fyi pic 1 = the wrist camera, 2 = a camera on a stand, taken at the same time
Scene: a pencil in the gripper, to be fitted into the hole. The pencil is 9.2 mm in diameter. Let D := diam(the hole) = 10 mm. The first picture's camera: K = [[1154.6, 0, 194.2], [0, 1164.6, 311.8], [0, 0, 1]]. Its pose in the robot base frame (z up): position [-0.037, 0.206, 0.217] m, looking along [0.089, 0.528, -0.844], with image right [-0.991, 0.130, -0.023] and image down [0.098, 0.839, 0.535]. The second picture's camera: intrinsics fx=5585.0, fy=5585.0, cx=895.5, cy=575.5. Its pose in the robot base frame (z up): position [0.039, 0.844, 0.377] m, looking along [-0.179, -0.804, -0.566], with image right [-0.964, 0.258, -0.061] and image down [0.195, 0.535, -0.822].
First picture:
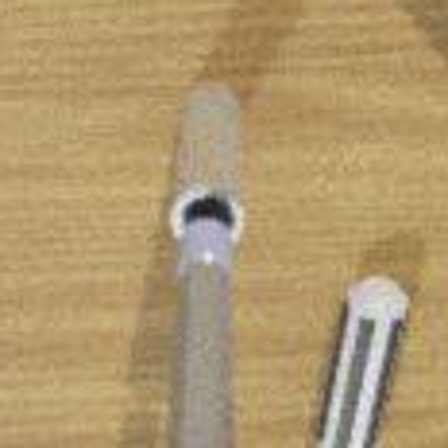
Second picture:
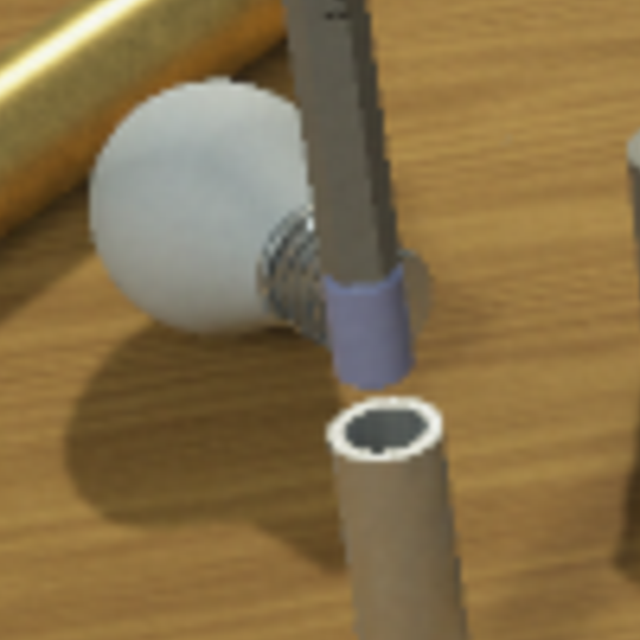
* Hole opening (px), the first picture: [207, 220]
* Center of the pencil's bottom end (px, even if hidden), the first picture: [206, 239]
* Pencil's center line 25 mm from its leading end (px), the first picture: [203, 317]
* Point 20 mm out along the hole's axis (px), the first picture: [206, 276]
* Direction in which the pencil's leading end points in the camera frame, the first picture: [0.02, -0.54, 0.84]
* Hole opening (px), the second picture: [385, 429]
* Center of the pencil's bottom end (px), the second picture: [375, 373]
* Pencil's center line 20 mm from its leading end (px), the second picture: [355, 223]
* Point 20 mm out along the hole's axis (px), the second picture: [365, 280]
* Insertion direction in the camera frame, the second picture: [0.06, 0.82, 0.57]
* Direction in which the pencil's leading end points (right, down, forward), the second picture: [0.06, 0.82, 0.57]
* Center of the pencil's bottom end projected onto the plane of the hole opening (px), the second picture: [383, 428]
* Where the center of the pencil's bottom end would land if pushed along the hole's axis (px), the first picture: [206, 219]
